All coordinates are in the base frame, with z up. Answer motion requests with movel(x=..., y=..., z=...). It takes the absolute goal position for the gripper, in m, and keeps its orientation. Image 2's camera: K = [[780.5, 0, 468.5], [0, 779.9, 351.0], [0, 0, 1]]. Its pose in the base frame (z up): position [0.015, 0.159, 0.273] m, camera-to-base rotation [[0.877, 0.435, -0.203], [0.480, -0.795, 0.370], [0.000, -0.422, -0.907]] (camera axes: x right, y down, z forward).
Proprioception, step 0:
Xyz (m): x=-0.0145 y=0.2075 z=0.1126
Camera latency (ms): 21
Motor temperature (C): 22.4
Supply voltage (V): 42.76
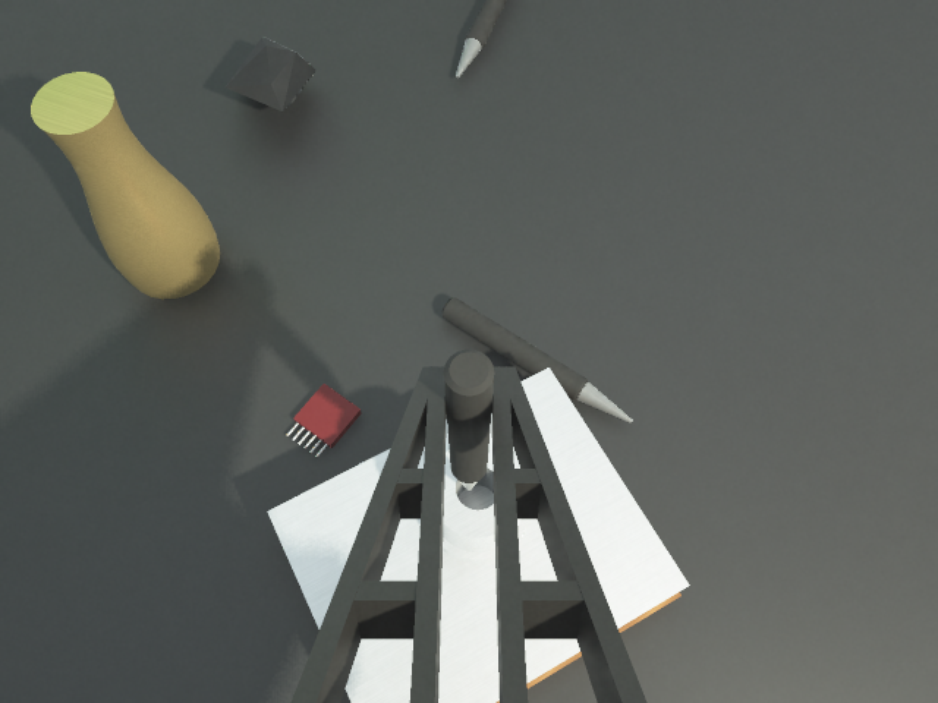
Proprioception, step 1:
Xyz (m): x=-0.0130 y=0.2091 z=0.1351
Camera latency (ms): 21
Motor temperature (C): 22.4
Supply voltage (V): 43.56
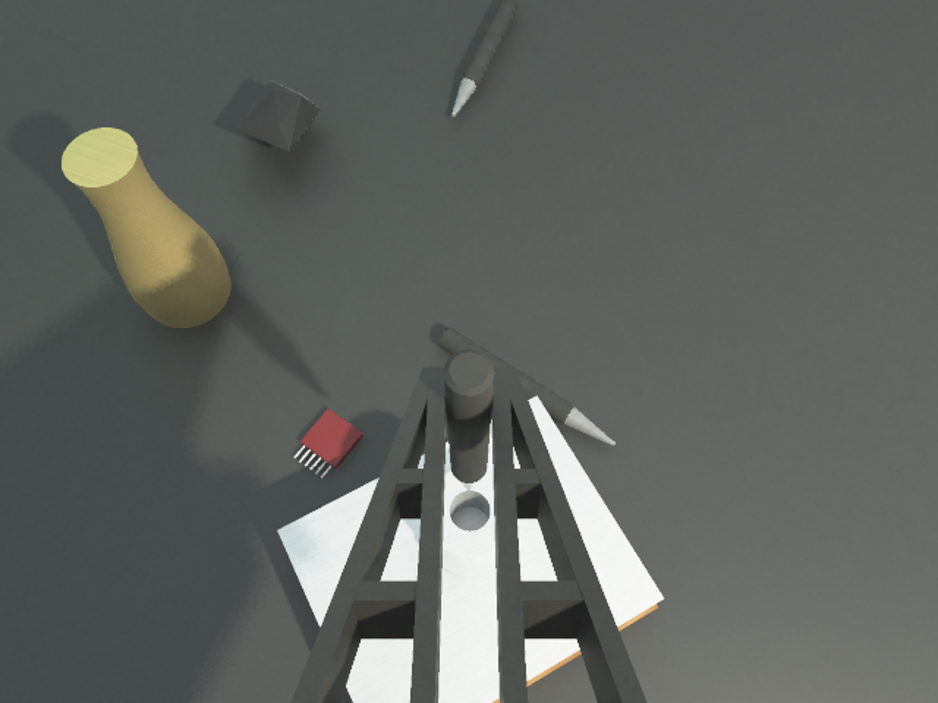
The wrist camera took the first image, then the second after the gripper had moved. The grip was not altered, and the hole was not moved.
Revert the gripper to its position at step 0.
movel(x=-0.0145, y=0.2075, z=0.1126)
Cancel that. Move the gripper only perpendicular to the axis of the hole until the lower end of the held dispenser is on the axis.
movel(x=-0.0127, y=0.2092, z=0.1351)
